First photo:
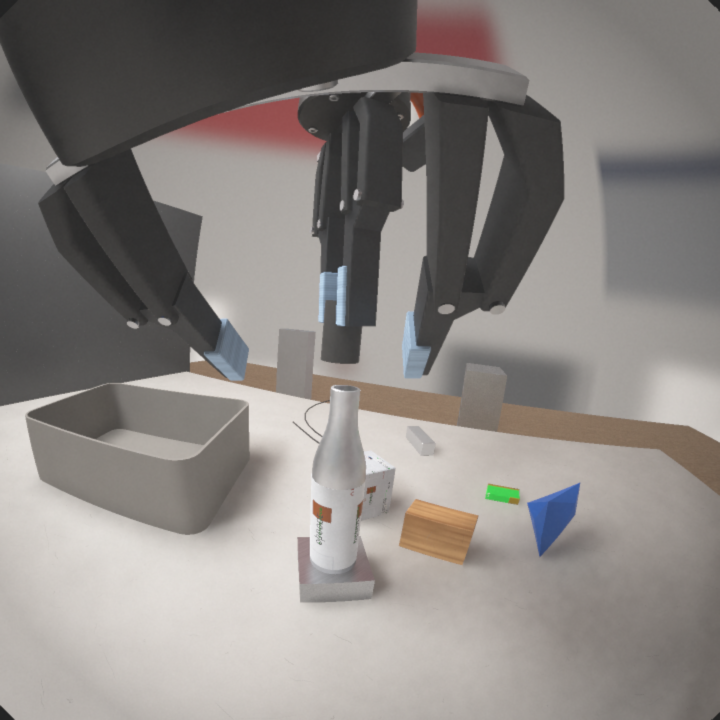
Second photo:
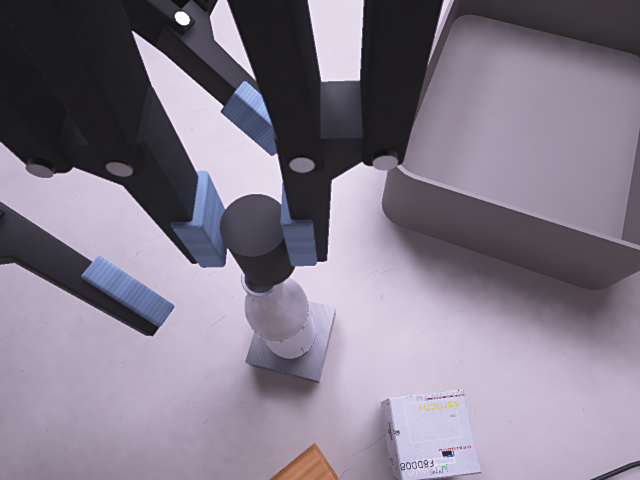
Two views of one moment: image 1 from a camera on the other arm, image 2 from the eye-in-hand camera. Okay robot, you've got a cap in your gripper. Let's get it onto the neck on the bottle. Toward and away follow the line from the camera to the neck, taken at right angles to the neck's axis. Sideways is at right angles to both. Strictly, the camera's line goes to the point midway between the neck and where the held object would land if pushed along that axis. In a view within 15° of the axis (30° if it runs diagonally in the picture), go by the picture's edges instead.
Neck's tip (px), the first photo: (345, 388)
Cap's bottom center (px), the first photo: (339, 360)
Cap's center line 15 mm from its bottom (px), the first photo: (342, 330)
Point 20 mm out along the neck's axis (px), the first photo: (349, 347)
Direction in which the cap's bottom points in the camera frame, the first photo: [-0.09, 0.99, 0.14]
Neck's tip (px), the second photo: (260, 277)
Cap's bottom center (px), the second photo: (268, 259)
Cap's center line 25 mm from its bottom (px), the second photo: (256, 229)
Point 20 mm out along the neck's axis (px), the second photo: (250, 258)
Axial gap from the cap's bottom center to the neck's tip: 12.6 mm
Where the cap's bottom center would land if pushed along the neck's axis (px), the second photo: (273, 271)
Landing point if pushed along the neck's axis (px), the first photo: (337, 385)
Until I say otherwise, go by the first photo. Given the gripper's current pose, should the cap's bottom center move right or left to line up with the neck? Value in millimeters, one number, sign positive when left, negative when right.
-3.9
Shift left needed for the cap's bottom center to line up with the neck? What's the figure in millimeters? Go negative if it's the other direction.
-3.9
